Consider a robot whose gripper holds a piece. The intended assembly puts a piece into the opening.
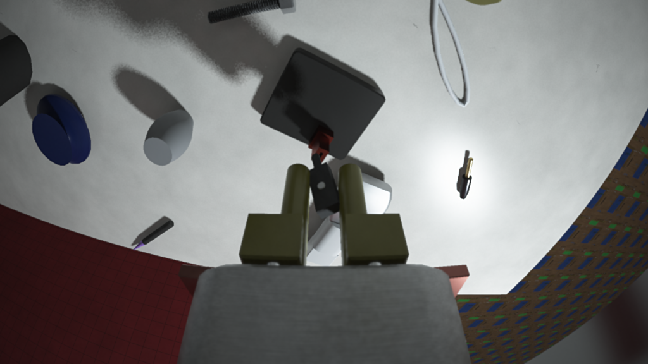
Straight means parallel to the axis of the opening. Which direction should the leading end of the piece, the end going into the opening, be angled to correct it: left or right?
right
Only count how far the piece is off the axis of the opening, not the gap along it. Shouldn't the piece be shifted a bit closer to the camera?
No
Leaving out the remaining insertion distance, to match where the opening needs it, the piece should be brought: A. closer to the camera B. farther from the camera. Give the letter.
B
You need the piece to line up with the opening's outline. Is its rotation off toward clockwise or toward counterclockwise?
It's off toward clockwise.
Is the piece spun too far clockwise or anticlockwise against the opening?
clockwise
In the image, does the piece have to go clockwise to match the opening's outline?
No.
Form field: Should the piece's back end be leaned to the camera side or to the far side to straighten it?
The back end should be leaned 6.6° to the camera side.
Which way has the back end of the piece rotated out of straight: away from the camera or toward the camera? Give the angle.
Away from the camera, 6.6°
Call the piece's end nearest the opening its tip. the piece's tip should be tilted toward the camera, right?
no
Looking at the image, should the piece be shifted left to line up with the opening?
No
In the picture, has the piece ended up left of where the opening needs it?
Yes
